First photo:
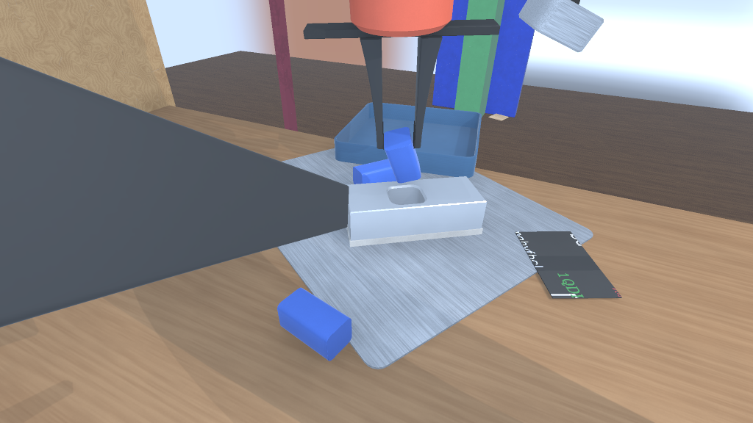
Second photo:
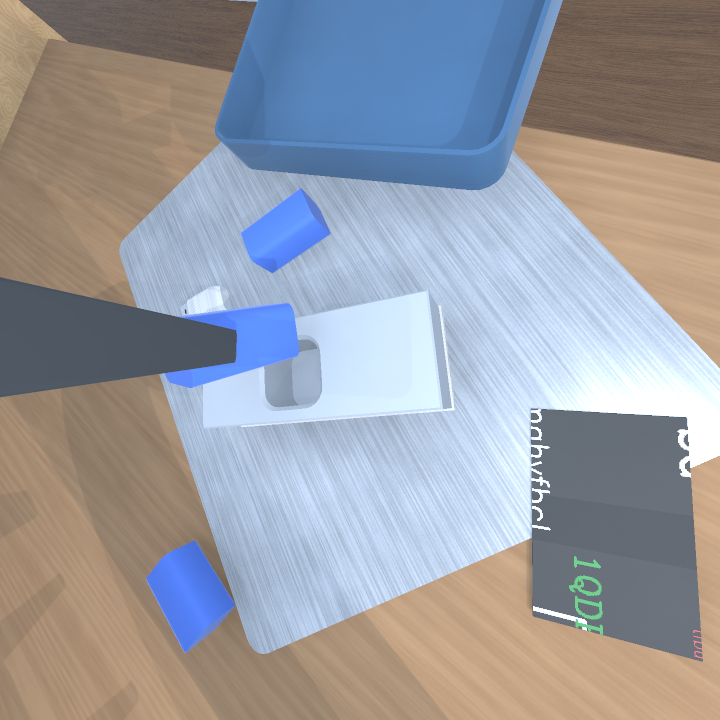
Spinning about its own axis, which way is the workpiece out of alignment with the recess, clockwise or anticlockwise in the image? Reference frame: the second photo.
It's out clockwise.
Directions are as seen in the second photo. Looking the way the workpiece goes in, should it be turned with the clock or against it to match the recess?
Against it
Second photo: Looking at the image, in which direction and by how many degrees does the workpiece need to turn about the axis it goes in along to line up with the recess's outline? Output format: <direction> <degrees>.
counterclockwise 10.5
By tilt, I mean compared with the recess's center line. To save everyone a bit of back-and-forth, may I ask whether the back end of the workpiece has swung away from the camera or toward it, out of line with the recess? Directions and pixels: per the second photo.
Away
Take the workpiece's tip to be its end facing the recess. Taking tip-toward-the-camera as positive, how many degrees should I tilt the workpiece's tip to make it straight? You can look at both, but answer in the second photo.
-14.6 degrees
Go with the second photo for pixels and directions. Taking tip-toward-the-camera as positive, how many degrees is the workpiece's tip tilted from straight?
14.6 degrees
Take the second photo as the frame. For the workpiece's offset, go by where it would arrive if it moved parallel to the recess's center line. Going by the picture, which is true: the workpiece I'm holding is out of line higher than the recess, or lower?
higher
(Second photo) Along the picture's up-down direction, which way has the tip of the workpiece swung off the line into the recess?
Upward
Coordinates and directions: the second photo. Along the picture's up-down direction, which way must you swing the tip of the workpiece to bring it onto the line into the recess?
Downward
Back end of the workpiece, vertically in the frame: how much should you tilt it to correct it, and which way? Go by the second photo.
23.4°, up
